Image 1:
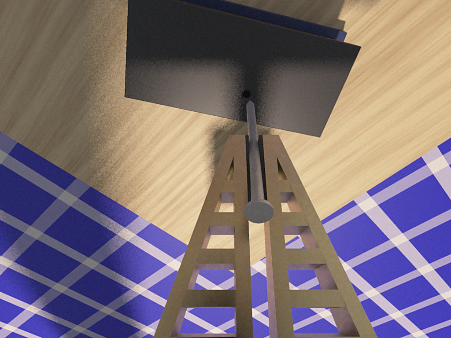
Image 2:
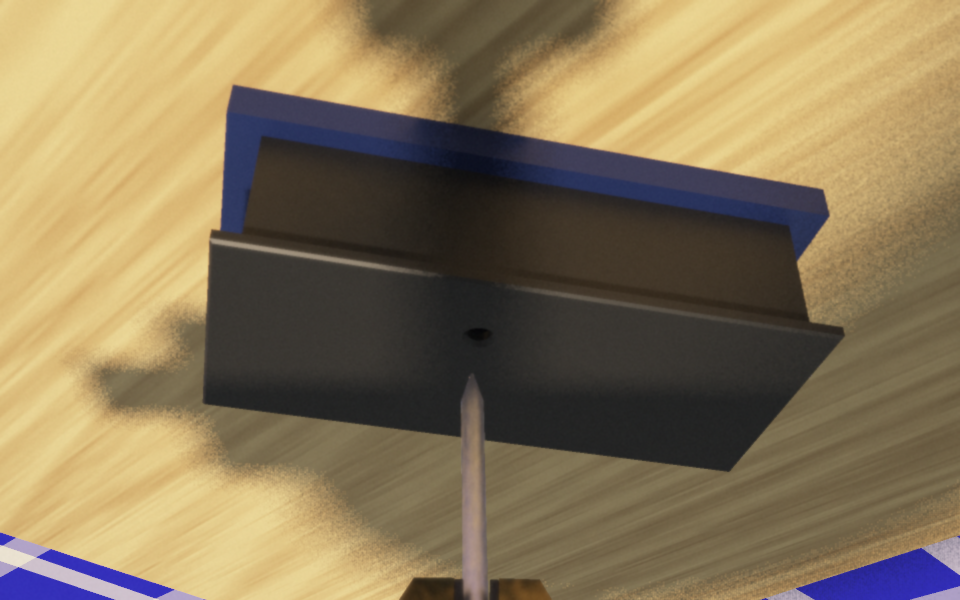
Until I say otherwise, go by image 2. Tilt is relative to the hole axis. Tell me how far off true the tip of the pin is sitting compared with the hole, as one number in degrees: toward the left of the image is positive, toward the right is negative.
2°
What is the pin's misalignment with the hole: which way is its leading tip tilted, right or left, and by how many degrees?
Left, 2 degrees
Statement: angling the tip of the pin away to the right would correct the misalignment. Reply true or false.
true
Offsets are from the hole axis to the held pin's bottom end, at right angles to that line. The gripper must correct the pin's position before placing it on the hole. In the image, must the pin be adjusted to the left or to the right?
To the right
